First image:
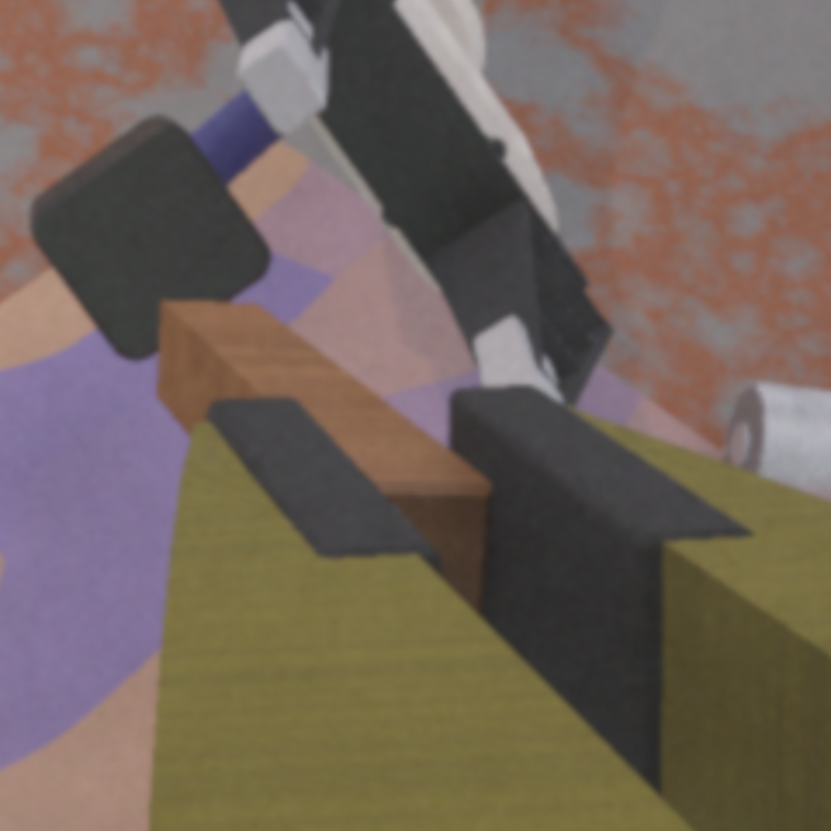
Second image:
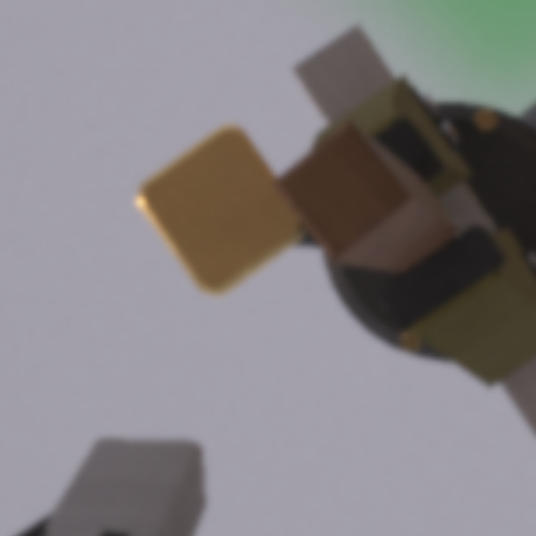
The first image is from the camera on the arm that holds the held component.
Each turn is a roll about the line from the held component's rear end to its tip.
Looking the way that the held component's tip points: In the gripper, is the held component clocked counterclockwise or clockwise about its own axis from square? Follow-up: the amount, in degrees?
Clockwise, 5°
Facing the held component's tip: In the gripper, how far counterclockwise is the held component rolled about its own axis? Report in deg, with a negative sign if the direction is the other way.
5
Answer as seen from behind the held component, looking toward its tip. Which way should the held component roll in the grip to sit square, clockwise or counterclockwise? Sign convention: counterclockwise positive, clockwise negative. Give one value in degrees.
5
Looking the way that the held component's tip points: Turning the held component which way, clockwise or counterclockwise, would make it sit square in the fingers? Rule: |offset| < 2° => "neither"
Counterclockwise
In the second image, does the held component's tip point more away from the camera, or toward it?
Toward
